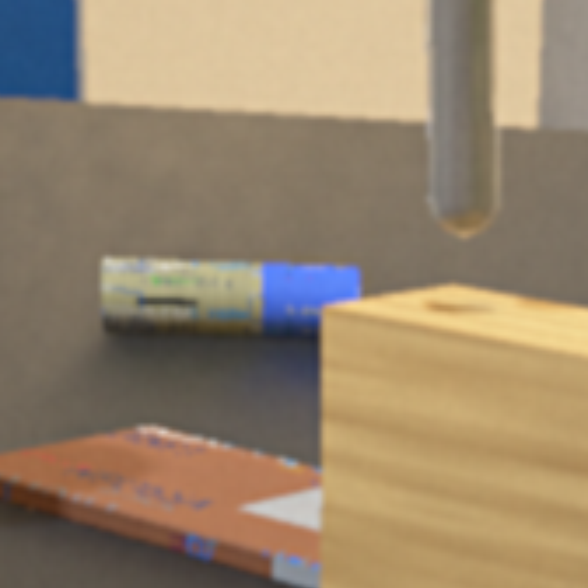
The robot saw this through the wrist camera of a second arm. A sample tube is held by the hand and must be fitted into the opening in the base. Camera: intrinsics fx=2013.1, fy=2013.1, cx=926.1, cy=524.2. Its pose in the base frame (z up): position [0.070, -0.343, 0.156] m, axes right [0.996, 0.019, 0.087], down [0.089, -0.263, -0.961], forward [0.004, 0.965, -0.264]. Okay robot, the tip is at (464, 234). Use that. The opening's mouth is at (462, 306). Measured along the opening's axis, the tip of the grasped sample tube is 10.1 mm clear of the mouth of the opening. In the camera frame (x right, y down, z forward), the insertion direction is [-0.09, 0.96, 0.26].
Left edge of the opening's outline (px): (424, 304)
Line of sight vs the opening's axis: 80°
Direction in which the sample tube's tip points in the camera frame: [-0.04, 0.96, 0.26]
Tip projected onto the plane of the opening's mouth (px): (462, 306)
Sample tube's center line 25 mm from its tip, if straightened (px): (469, 51)
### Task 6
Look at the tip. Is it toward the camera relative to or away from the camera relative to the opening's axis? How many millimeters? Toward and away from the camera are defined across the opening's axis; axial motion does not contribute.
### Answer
Hard to tell from this view: probably between 6.0 mm toward and 7.0 mm away. I'd look again from closer, or from another side.
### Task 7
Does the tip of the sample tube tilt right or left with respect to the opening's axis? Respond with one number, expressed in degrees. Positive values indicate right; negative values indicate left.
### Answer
+2
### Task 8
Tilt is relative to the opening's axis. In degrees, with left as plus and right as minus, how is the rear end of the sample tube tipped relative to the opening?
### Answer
+2°
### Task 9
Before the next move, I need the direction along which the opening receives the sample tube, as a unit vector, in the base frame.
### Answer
[0.00, 0.00, -1.00]
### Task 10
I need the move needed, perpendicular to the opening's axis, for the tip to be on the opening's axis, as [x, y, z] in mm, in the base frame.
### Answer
[-0.2, 0.2, 0.0]
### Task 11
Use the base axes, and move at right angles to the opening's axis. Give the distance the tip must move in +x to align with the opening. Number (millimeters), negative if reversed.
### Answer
-0.2
